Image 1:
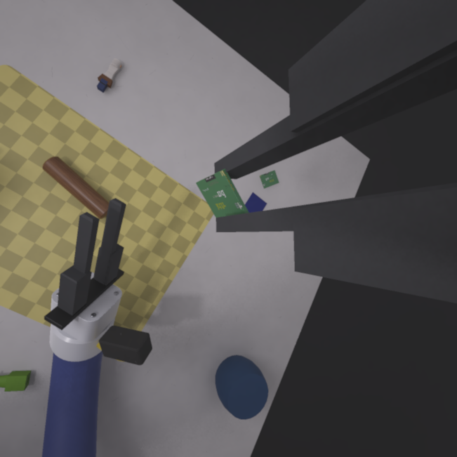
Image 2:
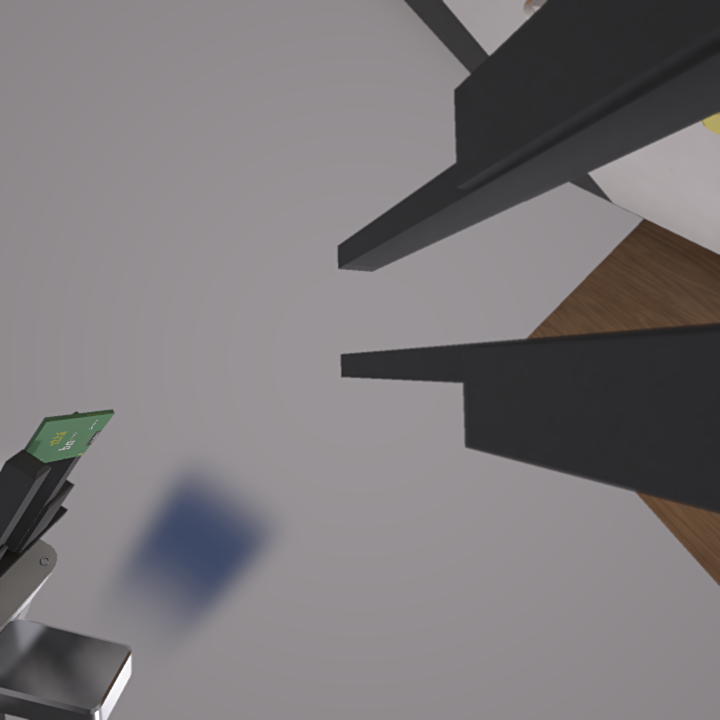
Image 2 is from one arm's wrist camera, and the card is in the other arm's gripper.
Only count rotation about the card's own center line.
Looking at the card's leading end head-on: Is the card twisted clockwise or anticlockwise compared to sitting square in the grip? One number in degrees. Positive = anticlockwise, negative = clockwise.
-31
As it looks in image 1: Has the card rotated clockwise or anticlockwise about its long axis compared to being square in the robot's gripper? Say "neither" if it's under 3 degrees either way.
Anticlockwise
